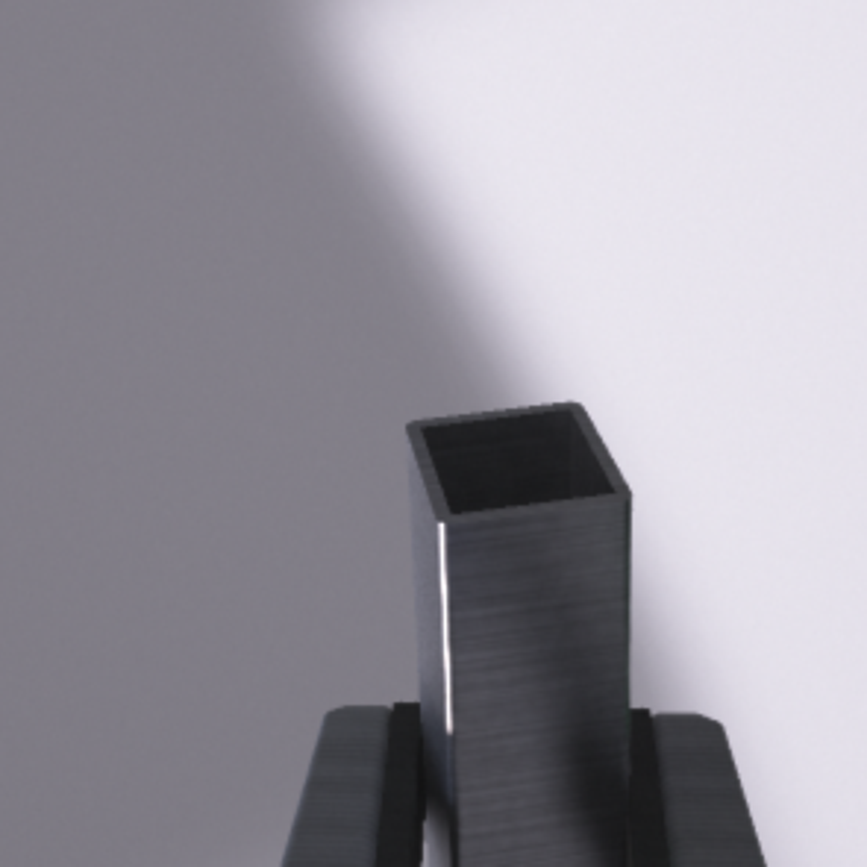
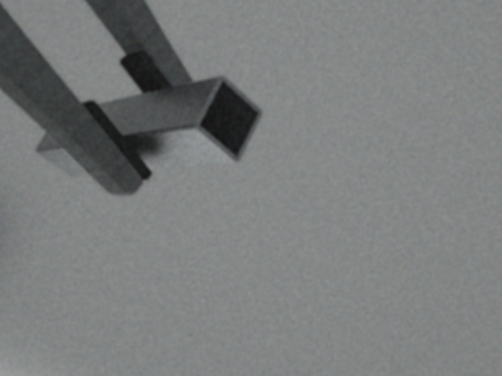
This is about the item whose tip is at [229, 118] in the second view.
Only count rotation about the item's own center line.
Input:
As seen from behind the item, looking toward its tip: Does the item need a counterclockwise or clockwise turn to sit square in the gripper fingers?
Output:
counterclockwise

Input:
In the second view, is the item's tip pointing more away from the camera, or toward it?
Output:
toward
